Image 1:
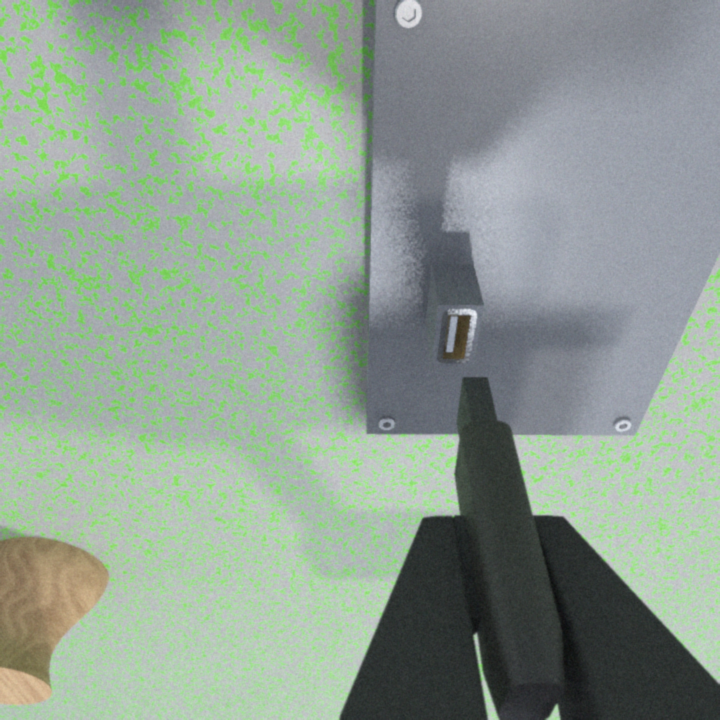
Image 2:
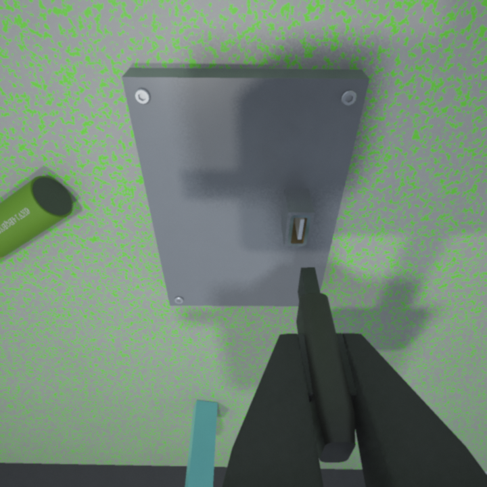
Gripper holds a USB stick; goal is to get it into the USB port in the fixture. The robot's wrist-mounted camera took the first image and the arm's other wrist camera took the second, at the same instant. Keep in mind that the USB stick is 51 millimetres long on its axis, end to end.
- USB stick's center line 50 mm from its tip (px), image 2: x=336, y=448
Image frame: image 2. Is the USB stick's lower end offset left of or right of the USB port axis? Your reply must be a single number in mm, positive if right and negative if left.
-1
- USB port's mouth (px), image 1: x=456, y=337
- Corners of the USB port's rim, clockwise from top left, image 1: x=448, y=314, x=471, y=314, x=464, y=359, x=442, y=359
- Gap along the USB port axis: 21 mm
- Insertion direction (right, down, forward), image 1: [0.00, -0.66, 0.75]
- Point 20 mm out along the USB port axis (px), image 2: x=306, y=270
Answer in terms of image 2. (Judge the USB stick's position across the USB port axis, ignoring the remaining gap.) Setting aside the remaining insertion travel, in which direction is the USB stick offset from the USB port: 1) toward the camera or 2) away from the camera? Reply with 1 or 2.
2
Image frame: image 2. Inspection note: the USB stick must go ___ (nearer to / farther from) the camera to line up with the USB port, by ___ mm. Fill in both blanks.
Nearer to, 3 mm
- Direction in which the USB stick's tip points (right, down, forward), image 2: [0.00, -0.66, 0.75]
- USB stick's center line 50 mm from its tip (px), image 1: x=528, y=696
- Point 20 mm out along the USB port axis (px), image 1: x=469, y=405
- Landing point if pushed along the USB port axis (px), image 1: x=457, y=326
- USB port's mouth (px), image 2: x=298, y=231
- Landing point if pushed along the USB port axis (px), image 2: x=298, y=237
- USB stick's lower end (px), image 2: x=305, y=279
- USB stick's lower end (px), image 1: x=471, y=400
